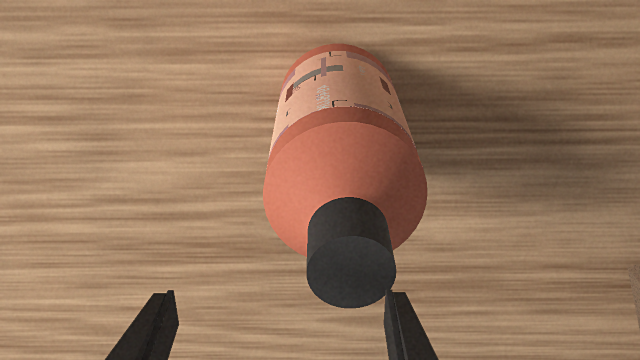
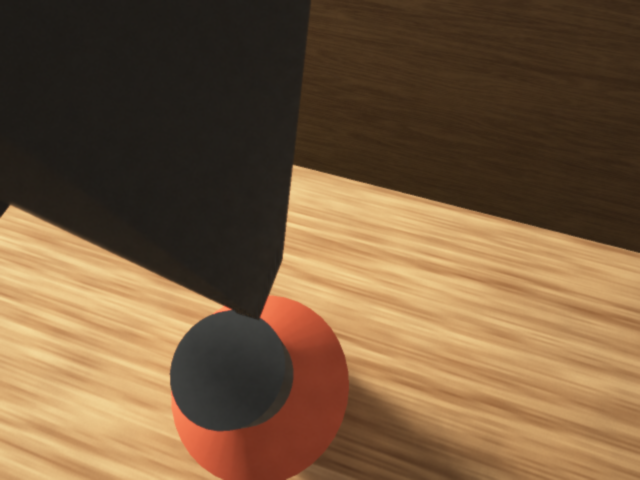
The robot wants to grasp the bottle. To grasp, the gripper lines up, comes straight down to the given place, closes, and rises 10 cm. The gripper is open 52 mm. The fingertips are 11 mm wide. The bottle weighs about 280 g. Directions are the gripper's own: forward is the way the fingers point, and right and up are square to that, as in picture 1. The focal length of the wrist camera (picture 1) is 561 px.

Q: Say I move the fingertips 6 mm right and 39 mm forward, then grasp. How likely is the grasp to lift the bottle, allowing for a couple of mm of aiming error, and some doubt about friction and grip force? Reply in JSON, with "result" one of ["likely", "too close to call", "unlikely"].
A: {"result": "unlikely"}

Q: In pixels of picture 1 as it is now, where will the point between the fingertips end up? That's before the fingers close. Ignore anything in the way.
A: (309, 222)

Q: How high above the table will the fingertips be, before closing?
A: 148 mm

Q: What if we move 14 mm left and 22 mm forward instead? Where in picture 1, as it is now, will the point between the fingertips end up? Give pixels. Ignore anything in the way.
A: (235, 254)

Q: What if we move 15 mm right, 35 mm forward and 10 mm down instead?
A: (336, 257)

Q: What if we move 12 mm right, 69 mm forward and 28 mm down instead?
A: (326, 242)

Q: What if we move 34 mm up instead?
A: (275, 186)

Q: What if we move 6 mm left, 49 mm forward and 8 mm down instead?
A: (271, 227)

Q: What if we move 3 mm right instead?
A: (293, 306)
